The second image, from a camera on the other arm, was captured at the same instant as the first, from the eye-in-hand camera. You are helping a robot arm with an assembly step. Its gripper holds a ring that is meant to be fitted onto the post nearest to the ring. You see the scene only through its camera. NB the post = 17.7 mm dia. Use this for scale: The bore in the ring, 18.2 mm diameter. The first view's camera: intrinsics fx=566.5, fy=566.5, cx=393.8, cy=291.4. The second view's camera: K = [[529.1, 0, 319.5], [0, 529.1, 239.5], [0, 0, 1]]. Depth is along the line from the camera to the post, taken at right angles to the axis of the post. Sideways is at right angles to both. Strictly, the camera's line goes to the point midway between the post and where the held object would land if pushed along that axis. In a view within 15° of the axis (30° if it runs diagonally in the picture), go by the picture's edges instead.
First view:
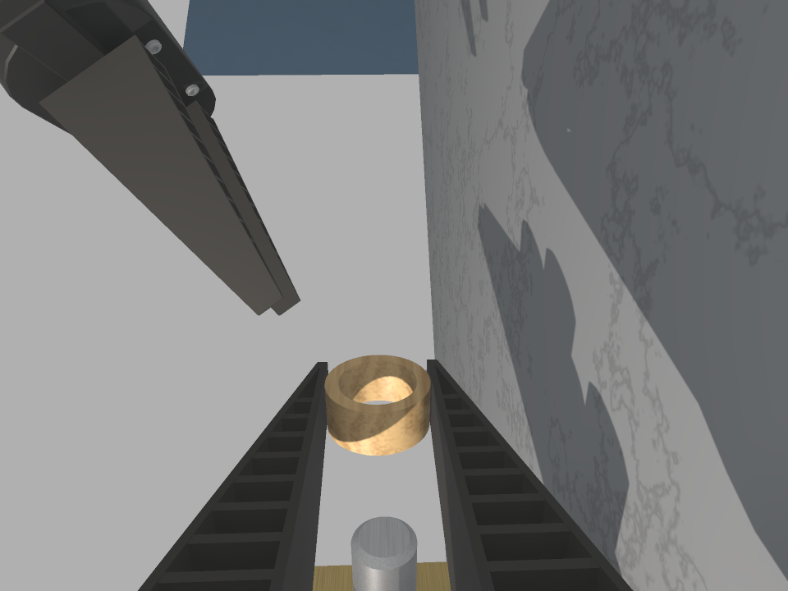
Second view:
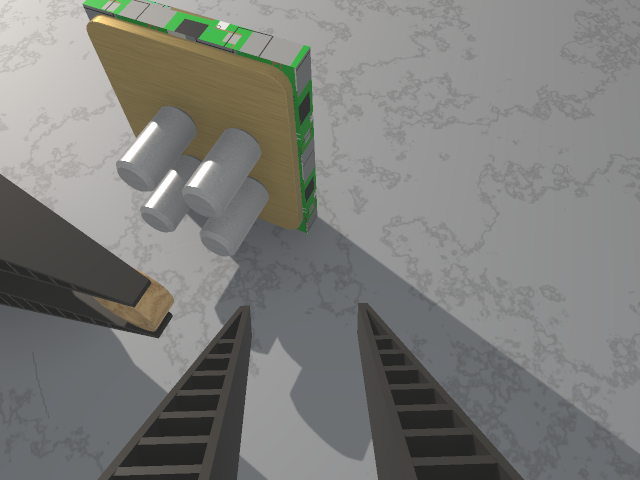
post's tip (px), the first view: x=384, y=536
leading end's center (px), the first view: x=378, y=422
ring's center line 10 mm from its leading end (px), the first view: x=377, y=386
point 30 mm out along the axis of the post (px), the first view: x=382, y=445
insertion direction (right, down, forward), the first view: [0.00, 0.91, 0.40]
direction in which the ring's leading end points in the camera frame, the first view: [0.00, 0.91, 0.40]
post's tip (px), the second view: x=199, y=205
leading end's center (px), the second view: x=143, y=283
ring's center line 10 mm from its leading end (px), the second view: x=126, y=308
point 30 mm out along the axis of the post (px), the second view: x=155, y=269
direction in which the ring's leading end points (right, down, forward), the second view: [0.41, -0.78, 0.47]
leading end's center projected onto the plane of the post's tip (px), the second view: x=199, y=204
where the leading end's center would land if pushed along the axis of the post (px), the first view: x=380, y=536

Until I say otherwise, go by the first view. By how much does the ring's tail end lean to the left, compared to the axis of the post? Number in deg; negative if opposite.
0

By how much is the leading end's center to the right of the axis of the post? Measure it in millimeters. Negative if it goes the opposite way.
-0.9
